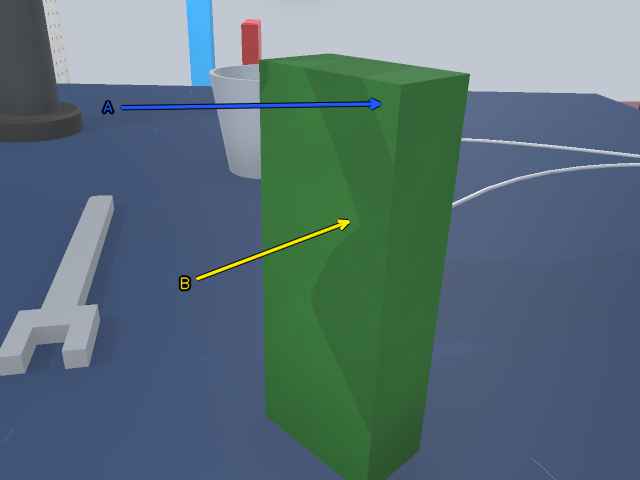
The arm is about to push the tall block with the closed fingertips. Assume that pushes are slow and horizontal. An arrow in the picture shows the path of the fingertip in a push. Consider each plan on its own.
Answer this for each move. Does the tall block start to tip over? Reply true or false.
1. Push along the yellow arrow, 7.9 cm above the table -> true
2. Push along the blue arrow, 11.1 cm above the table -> true
